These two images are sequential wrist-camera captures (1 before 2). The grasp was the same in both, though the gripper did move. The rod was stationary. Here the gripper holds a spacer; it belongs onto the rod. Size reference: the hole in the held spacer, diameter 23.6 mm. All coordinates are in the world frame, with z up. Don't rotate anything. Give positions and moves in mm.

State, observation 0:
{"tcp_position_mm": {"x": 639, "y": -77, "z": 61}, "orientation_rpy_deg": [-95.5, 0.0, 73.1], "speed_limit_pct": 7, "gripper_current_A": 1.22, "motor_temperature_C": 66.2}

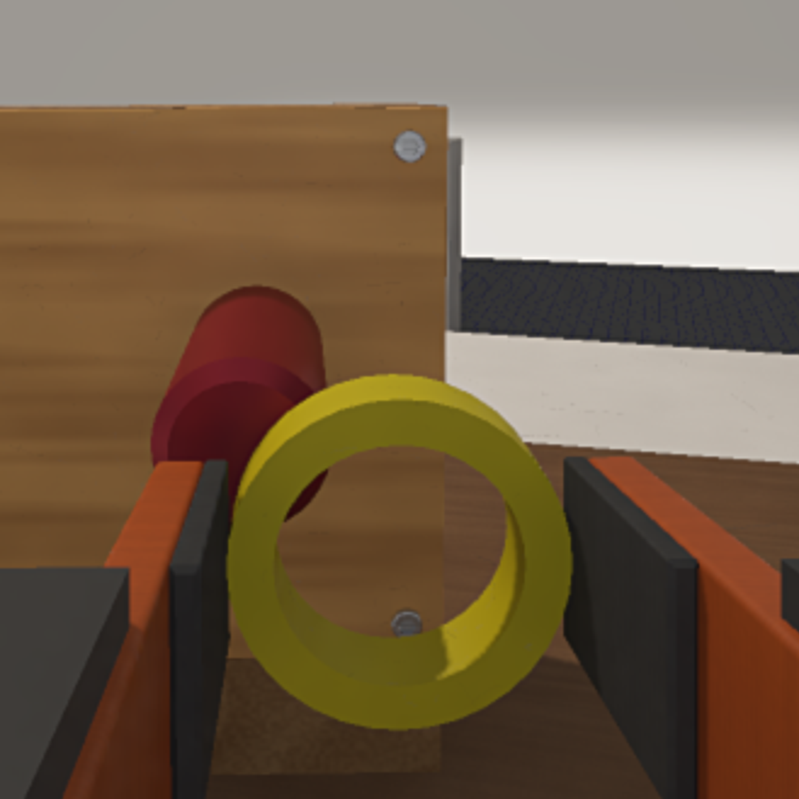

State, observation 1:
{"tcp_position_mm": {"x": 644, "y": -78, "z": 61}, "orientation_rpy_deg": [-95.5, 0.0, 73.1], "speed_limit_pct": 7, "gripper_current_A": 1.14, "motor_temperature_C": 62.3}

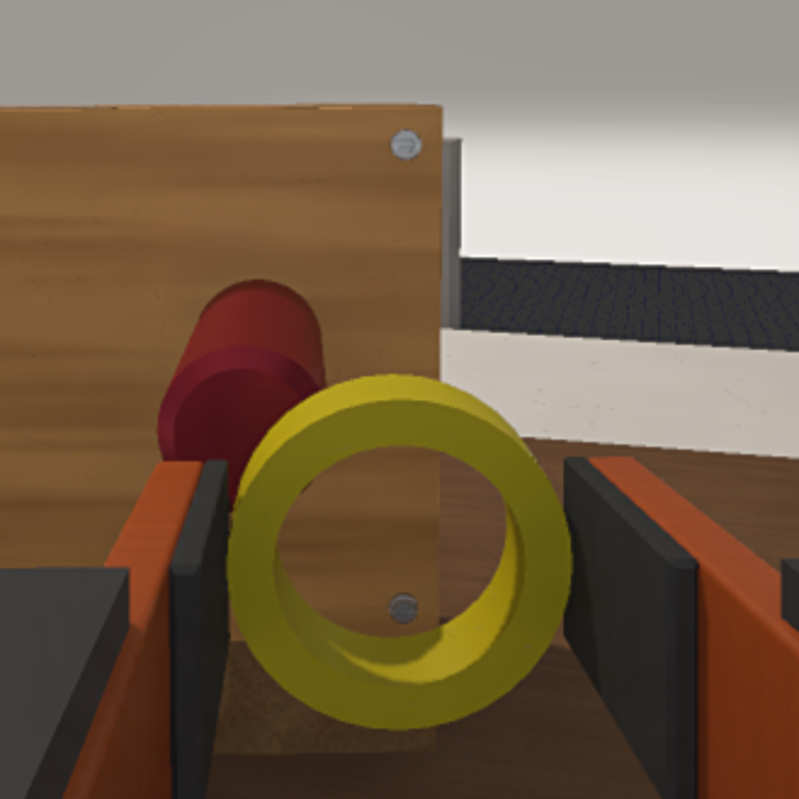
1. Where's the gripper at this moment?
{"x": 644, "y": -78, "z": 61}
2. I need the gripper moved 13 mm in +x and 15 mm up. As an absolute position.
{"x": 657, "y": -78, "z": 76}
